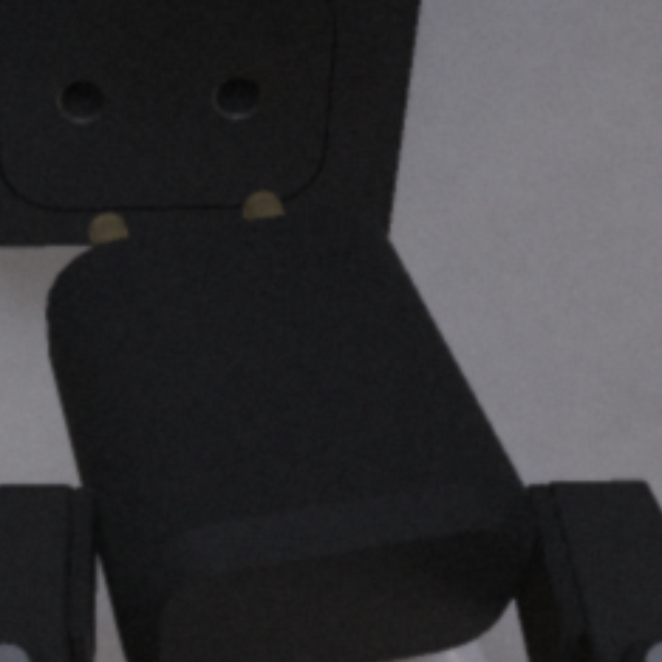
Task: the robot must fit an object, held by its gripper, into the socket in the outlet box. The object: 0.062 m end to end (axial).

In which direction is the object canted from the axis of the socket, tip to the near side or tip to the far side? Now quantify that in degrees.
0.6° to the far side
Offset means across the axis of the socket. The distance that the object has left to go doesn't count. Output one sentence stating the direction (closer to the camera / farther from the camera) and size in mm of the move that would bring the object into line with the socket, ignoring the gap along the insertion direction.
Move it 9 mm closer to the camera.
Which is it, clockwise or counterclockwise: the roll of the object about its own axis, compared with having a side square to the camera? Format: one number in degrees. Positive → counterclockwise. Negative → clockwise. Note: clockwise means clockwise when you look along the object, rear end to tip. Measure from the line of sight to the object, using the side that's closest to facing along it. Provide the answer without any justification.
-17.7
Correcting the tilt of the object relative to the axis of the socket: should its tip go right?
Yes
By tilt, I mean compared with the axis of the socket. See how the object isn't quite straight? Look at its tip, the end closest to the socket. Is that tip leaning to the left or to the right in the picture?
Left
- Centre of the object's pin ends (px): (183, 215)
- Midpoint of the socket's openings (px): (159, 99)
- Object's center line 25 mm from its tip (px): (235, 350)
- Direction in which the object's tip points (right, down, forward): [-0.18, -0.70, 0.69]
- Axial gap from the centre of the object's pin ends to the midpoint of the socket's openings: 12 mm
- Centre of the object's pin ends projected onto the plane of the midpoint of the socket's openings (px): (181, 157)
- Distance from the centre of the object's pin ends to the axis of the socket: 9 mm
